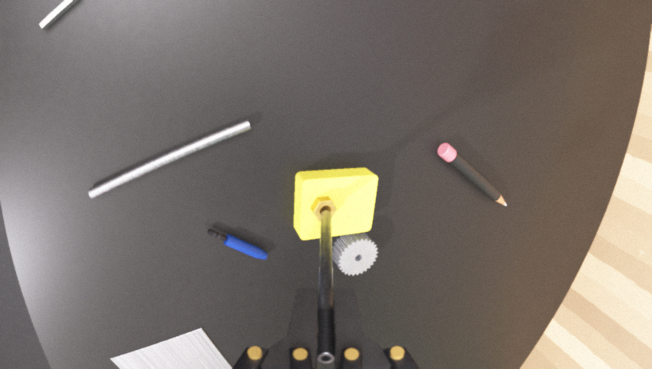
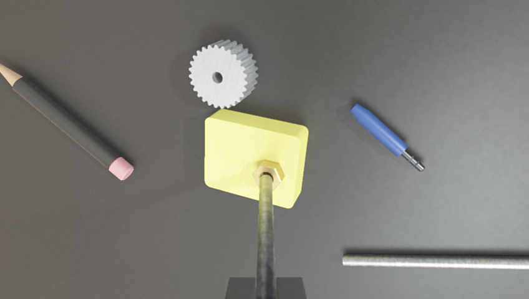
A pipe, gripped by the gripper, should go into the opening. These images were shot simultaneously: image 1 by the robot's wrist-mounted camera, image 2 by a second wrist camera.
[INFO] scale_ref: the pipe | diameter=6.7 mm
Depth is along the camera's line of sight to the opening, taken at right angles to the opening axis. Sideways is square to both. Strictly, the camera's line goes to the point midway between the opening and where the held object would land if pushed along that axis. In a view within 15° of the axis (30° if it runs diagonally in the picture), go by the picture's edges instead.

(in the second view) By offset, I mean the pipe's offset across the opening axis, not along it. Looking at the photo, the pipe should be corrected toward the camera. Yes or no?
No
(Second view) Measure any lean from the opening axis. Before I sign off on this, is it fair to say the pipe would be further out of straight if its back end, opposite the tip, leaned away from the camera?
No
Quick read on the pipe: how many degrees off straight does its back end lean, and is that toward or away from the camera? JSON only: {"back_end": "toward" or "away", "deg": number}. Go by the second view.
{"back_end": "toward", "deg": 12.1}
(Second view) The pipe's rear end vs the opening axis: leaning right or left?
right
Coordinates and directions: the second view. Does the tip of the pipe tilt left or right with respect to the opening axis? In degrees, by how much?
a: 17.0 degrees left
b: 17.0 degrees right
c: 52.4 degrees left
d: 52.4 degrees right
a
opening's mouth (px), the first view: (325, 211)
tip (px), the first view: (325, 214)
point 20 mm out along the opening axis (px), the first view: (337, 225)
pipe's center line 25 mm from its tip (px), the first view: (325, 236)
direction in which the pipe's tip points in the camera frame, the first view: [0.00, -0.41, 0.91]
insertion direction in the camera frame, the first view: [-0.35, -0.37, 0.86]
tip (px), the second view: (265, 180)
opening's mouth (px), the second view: (266, 178)
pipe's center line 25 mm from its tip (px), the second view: (265, 206)
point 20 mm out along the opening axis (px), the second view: (251, 197)
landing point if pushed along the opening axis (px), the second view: (268, 177)
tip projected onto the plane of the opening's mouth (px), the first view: (324, 212)
